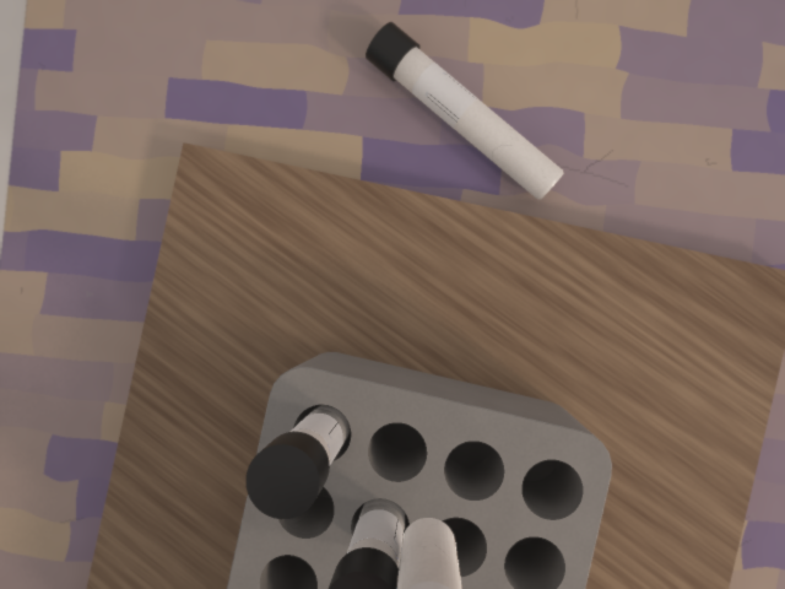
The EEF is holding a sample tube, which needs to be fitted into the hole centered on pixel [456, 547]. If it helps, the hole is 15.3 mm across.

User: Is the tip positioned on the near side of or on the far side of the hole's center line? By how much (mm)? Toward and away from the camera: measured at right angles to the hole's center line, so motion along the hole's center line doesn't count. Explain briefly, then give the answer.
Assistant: Tip at (428,543), hole at (456,547)
Gap along the axis ≈ 18.6 mm
Pushed straight in, it lands at (429,514)
Its miss has a component of 33.0 px to the near side
Scale that way ≈ 3.93 px/mm
Offset = 33.0 / 3.93 = 8.4 mm
Answer: 8.4 mm to the near side

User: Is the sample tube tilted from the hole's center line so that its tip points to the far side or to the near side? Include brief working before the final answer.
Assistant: Tip at (428,543)
20 mm back along its center line: (429,578)
If it were straight, that would be at (427,584)
The difference has a component of 5.6 px to the near side
At about 5.19 px/mm, that's 5.6 / 5.19 = 1.1 mm
Its rear end leans asin(1.1 / 20) = 3° that way, so its tip points to the far side
Answer: Far side
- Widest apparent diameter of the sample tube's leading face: 49 px
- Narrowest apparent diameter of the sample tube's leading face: 47 px
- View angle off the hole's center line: 22°
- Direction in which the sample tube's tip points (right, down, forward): [0.05, 0.06, 1.00]
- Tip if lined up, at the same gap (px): (459,580)
